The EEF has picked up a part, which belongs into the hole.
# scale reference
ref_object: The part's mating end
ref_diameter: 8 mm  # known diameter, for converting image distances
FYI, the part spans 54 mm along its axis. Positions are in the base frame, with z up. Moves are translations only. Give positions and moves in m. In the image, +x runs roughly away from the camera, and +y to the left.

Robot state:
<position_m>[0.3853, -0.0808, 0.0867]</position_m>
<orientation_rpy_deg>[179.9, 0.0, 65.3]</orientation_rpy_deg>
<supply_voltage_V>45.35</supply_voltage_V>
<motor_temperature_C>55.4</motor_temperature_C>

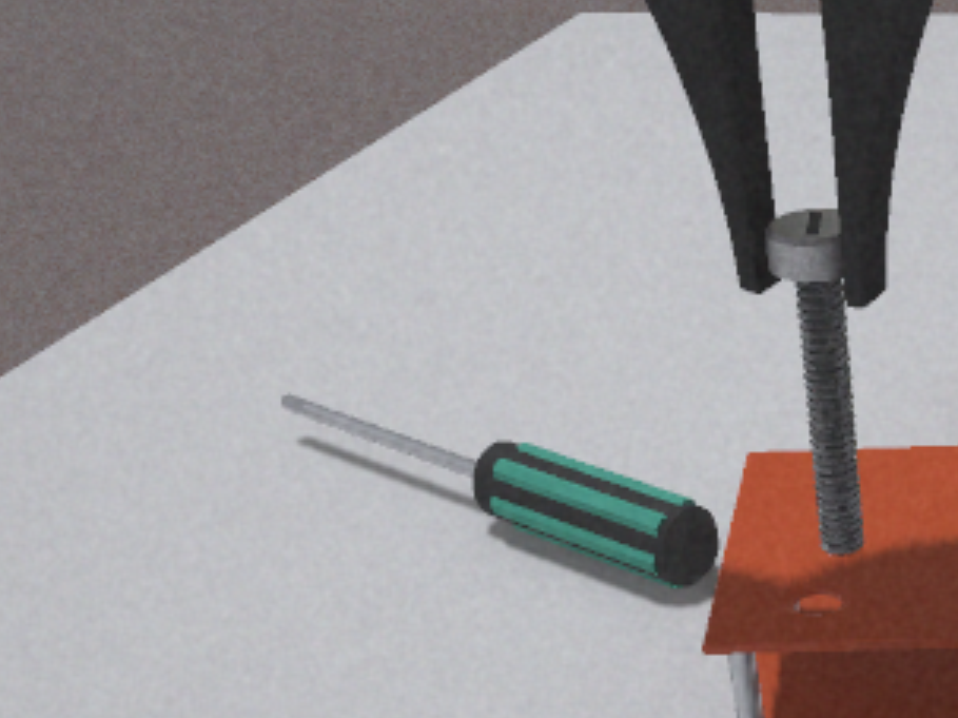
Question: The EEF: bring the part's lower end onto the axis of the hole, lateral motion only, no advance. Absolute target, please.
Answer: [0.3784, -0.0761, 0.0867]
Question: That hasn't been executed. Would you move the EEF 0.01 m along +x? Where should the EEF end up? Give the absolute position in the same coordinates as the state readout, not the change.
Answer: [0.3953, -0.0808, 0.0867]
